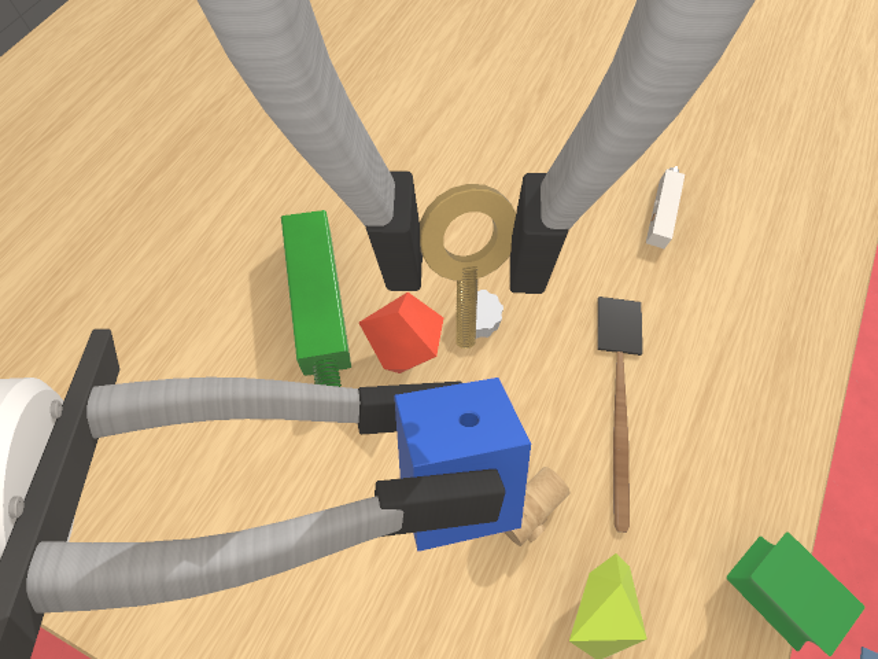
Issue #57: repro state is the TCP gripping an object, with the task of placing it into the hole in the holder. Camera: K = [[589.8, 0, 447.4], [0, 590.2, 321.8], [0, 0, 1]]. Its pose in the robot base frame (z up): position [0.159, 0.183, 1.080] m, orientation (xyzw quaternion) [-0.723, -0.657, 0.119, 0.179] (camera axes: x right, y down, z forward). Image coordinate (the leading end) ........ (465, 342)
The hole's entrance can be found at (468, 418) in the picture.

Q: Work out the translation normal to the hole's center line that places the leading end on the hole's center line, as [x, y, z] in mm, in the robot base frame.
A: [5.2, 0.6, 3.0]

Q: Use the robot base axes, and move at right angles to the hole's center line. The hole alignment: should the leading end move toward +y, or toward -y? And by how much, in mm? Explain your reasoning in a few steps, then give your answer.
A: Move to the right ≈ 1.6 mm, along [0.15, 0.99, 0.08]
Move away from the viewer ≈ -5.8 mm, along [-0.86, 0.17, -0.49]
y: 1.6 × 0.99 + -5.8 × 0.17 = 0.6 mm
=> 0.6 mm +y

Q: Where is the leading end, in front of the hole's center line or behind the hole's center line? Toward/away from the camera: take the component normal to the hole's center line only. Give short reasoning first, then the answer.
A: Leading end at (465, 342), hole at (468, 418)
Gap along the axis ≈ 25.5 mm
Pushed straight in, it lands at (464, 405)
Its miss has a component of 13.1 px away from the viewer
Scale that way ≈ 2.24 px/mm
Offset = 13.1 / 2.24 = 5.8 mm
=> behind

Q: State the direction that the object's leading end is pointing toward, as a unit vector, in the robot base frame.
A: [0.49, 0.00, -0.87]

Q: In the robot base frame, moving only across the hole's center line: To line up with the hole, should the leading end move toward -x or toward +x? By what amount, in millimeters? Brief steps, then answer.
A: Move to the right ≈ 1.6 mm, along [0.15, 0.99, 0.08]
Move away from the viewer ≈ -5.8 mm, along [-0.86, 0.17, -0.49]
x: 1.6 × 0.15 + -5.8 × -0.86 = 5.2 mm
=> 5.2 mm +x

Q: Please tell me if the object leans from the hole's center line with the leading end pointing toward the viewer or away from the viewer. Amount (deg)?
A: 0 deg

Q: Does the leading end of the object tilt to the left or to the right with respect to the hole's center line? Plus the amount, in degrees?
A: 0 deg

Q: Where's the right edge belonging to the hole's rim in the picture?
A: (478, 419)

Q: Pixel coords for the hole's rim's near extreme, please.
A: (468, 426)

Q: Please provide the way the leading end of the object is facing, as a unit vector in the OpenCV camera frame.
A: [-0.01, 0.81, 0.59]

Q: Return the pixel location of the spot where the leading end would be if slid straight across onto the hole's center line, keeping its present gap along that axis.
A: (470, 355)

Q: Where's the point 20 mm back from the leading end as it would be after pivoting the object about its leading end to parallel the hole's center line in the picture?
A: (466, 285)

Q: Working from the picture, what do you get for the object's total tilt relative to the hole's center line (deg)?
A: 0
